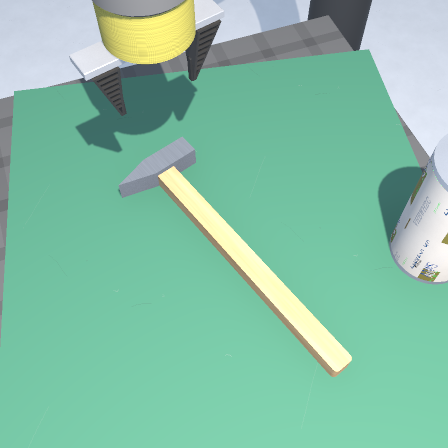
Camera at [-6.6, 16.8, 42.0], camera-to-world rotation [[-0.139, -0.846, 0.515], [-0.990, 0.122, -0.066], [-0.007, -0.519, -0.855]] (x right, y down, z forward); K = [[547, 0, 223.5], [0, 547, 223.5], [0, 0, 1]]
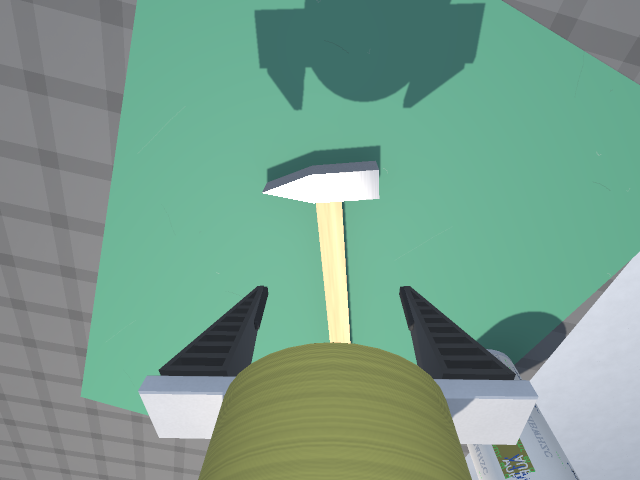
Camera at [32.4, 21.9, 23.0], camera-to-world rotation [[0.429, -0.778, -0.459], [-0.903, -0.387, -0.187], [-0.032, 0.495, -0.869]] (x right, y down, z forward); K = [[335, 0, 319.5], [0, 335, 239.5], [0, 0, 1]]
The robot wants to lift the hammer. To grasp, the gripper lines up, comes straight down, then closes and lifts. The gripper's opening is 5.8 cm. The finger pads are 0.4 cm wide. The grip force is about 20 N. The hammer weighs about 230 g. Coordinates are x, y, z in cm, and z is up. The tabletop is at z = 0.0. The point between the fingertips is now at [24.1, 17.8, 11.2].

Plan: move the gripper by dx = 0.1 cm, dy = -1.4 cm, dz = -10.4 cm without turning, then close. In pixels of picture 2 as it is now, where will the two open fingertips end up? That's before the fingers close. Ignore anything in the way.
[310, 205] and [391, 204]

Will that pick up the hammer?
Yes

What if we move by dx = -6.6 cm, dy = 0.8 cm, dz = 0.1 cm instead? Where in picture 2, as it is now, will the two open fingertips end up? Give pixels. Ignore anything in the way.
[209, 373] and [319, 374]

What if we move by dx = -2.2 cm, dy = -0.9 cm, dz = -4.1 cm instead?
[280, 278] and [379, 278]

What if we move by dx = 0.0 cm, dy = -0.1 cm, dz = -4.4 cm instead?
[282, 241] and [386, 241]

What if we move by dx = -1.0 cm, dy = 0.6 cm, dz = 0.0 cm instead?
[247, 300] and [375, 300]

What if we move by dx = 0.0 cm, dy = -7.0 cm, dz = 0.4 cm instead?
[403, 348] and [528, 349]

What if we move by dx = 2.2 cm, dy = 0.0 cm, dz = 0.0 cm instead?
[287, 251] and [428, 251]

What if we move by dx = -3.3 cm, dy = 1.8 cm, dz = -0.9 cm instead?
[214, 312] and [329, 313]

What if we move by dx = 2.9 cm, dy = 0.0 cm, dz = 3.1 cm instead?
[284, 285] and [464, 285]
